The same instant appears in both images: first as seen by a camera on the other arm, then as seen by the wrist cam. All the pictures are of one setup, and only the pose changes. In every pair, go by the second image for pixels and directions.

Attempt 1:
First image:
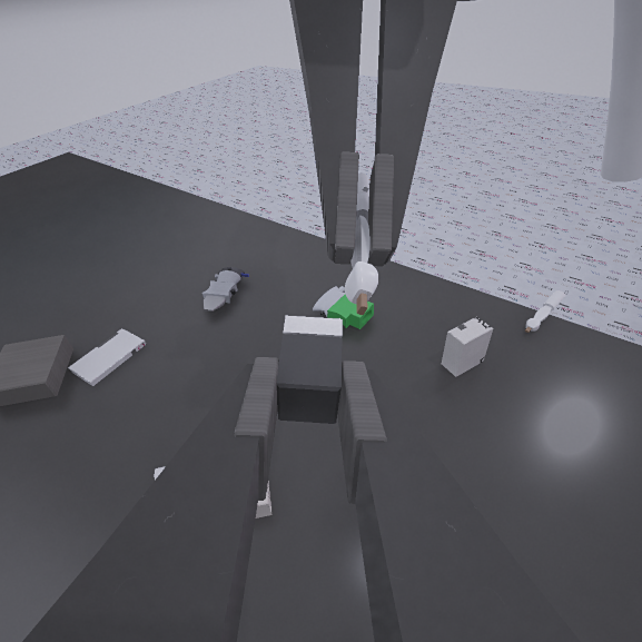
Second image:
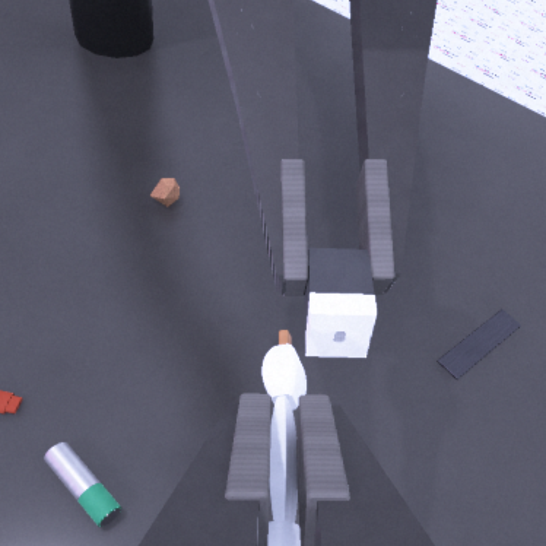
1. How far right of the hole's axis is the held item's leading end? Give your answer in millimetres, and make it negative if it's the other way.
-13.3
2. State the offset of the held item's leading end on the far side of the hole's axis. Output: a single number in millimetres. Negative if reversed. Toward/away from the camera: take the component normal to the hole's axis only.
-8.1
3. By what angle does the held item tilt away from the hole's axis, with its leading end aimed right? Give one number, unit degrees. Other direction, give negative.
0.0
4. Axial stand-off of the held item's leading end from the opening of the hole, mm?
5.4 mm

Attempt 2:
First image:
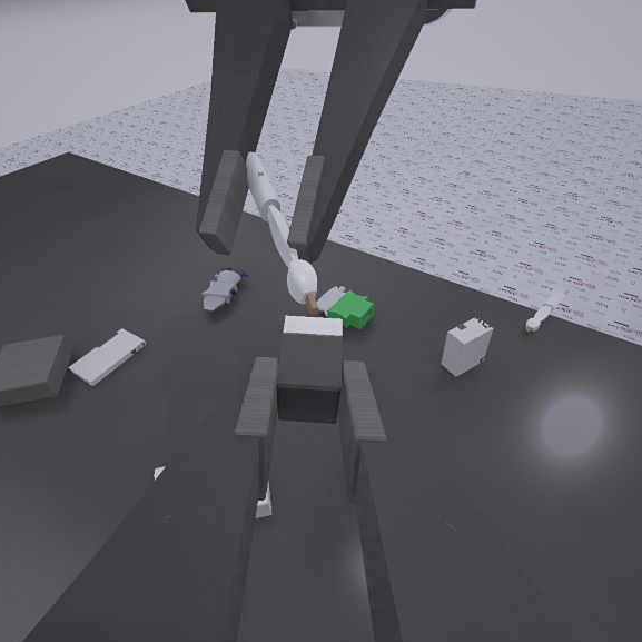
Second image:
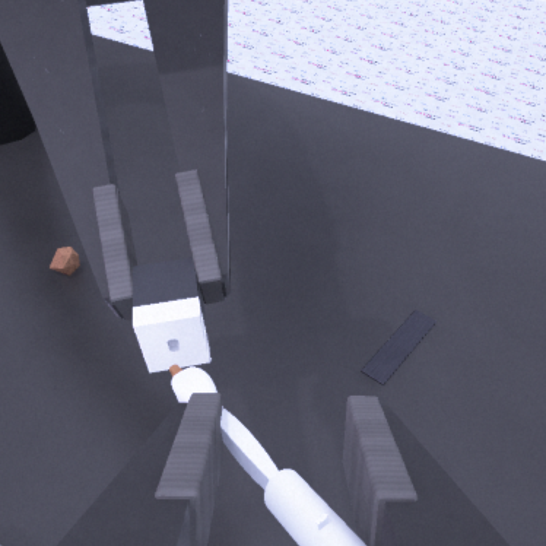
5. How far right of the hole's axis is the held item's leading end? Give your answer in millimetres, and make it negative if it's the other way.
-0.2
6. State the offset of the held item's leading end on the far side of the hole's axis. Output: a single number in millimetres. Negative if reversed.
-1.0
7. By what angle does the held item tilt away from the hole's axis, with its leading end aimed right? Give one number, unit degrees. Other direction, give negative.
-22.0
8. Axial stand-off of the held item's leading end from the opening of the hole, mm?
9.5 mm
